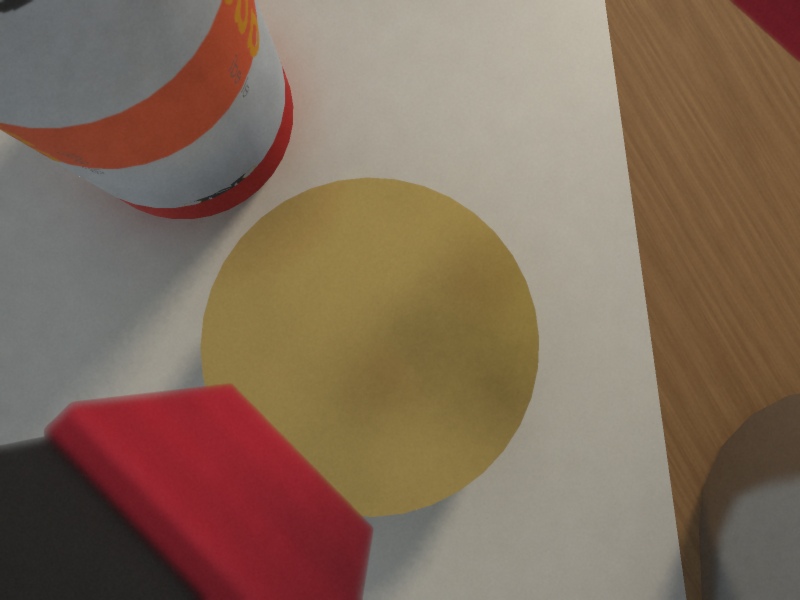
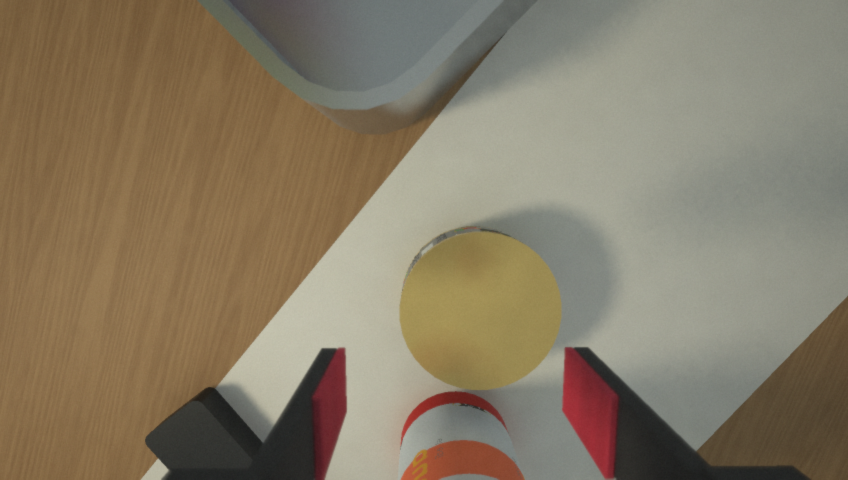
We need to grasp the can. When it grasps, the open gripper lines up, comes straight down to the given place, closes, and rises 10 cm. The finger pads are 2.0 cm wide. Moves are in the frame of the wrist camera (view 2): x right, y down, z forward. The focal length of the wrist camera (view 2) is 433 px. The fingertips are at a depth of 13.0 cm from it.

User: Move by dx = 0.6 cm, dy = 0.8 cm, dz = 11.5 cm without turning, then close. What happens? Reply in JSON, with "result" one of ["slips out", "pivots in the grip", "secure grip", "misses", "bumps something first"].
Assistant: {"result": "bumps something first"}
